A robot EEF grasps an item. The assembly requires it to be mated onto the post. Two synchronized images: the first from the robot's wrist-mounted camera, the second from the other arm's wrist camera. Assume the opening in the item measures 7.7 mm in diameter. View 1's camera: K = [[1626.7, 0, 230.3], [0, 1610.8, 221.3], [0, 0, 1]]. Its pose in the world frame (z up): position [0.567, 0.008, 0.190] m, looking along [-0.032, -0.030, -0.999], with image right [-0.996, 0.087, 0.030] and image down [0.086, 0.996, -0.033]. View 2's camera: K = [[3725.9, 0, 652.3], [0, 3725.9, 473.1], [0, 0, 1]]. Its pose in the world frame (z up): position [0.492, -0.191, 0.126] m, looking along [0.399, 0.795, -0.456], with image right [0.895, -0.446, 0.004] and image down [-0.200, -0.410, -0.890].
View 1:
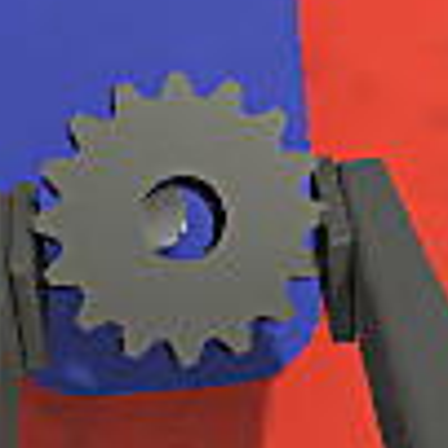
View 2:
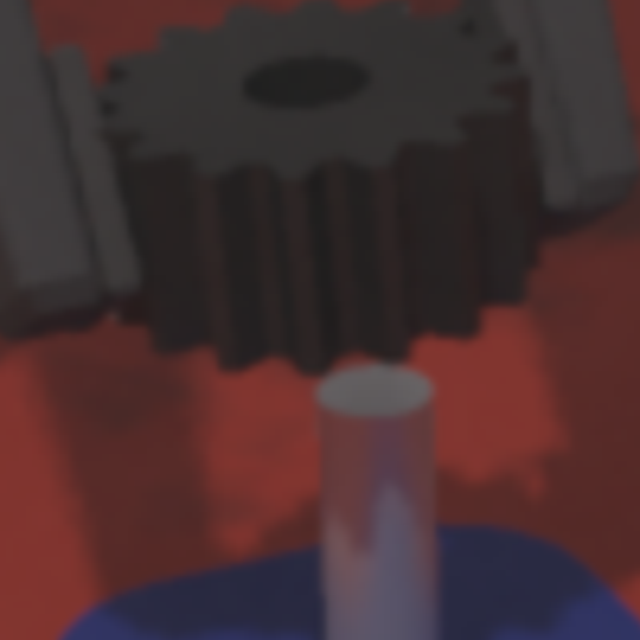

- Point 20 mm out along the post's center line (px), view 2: [364, 86]
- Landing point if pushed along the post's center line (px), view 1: [174, 228]
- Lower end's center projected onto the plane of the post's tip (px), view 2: [329, 385]
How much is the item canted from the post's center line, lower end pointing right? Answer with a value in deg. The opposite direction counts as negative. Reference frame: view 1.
-3.7
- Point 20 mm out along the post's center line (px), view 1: [147, 202]
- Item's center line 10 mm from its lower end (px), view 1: [180, 220]
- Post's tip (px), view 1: [151, 211]
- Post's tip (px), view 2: [374, 391]
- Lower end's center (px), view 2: [325, 274]
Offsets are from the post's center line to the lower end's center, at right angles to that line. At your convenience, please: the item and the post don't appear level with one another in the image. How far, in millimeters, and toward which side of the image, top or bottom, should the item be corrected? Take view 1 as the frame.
Toward the top, 1.8 mm
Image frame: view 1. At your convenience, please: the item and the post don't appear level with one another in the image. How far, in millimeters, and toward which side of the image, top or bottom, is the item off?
Toward the bottom, 1.8 mm
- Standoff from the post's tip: 7.5 mm
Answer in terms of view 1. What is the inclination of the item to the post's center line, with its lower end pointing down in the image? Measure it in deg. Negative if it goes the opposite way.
+1.6
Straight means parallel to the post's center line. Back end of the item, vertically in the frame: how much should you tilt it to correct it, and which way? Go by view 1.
1.6°, down
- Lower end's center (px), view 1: [174, 226]
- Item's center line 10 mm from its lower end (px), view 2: [310, 124]
